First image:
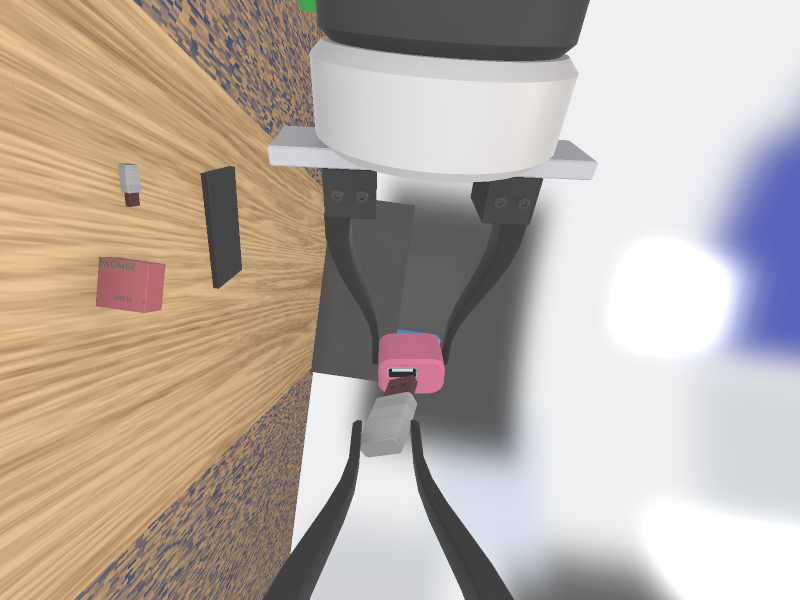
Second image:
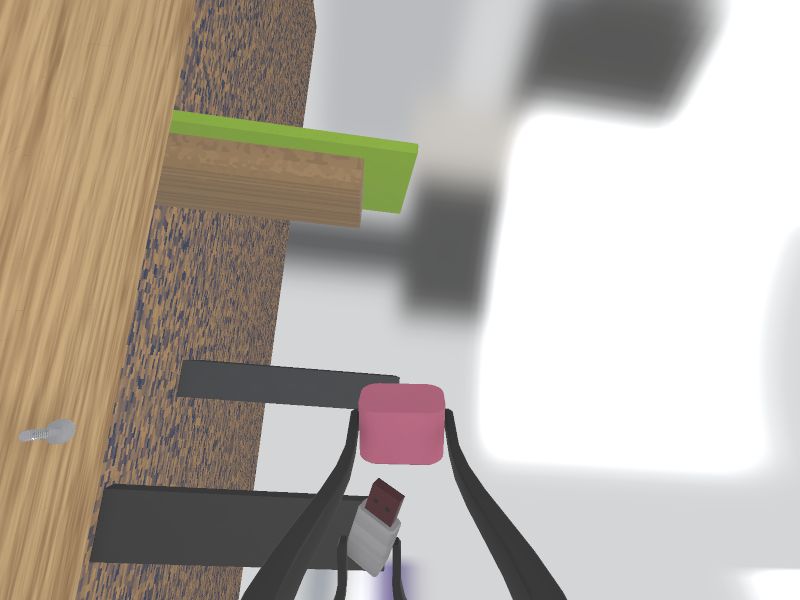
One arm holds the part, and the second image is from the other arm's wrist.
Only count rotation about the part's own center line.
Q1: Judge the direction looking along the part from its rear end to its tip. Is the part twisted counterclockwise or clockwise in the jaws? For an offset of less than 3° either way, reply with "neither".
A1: counterclockwise

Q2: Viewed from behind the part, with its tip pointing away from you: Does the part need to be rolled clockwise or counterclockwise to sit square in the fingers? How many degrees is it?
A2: 28° clockwise

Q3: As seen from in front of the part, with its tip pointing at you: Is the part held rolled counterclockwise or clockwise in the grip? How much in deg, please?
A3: 28° clockwise

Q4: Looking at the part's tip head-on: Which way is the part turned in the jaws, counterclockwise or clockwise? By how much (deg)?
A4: 28° clockwise
